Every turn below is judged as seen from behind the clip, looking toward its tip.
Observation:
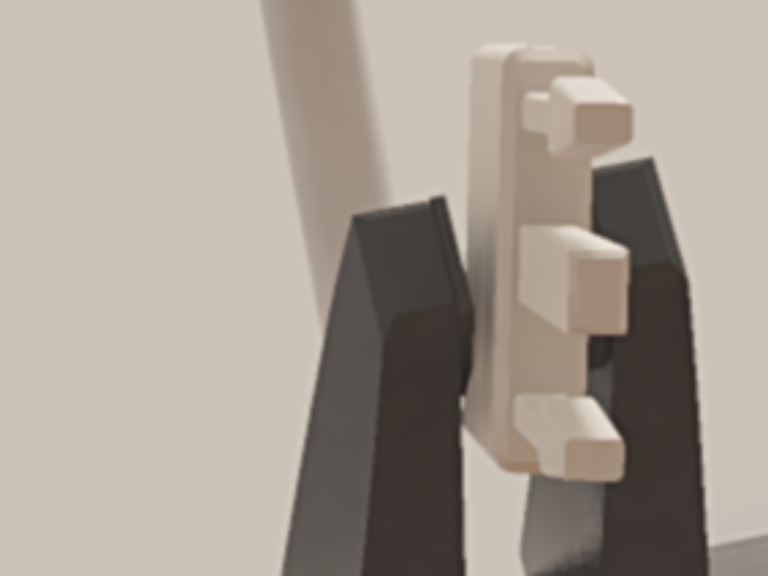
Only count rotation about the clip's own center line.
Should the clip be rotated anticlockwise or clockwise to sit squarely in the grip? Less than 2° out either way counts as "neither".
Clockwise
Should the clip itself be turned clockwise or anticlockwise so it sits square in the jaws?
Clockwise
